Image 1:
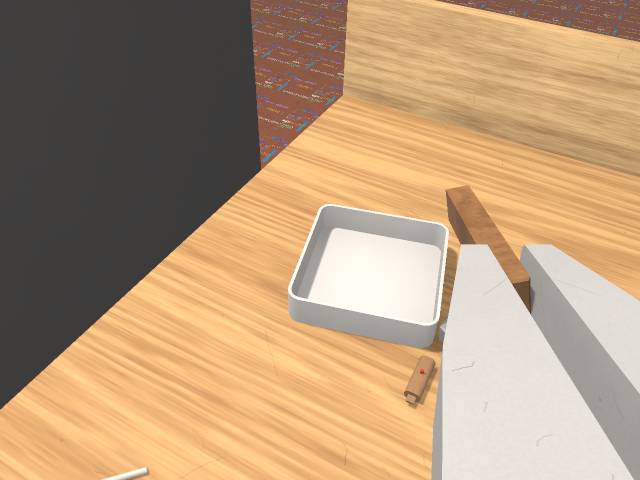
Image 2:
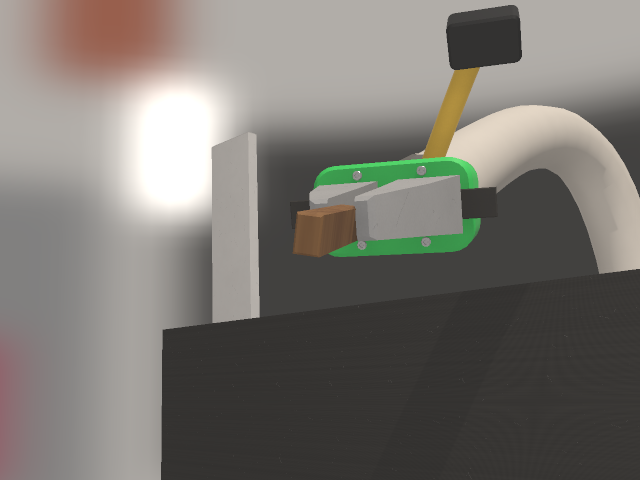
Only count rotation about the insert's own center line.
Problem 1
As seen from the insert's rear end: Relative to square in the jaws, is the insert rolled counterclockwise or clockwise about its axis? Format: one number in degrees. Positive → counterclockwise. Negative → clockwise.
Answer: 11
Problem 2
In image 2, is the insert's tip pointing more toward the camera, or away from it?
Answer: toward
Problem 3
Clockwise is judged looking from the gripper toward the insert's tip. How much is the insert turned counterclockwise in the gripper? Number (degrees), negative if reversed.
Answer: 11
